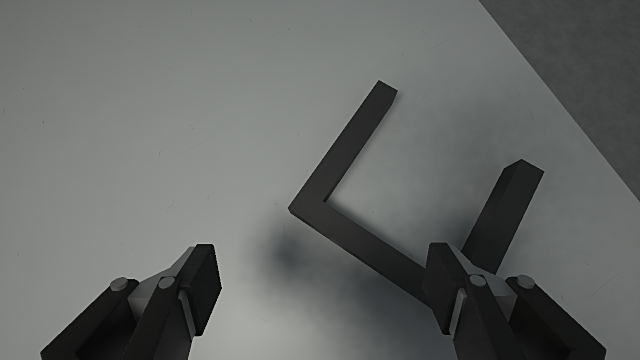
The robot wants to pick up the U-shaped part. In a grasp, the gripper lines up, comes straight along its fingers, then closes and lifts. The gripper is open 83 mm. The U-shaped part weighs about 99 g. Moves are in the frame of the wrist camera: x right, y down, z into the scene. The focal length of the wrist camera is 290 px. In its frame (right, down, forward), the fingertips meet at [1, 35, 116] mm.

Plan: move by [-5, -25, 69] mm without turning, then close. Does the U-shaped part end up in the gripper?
No

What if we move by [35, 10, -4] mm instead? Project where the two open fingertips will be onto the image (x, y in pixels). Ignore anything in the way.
[305, 296] and [520, 295]

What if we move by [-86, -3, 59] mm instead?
[110, 232] and [247, 231]
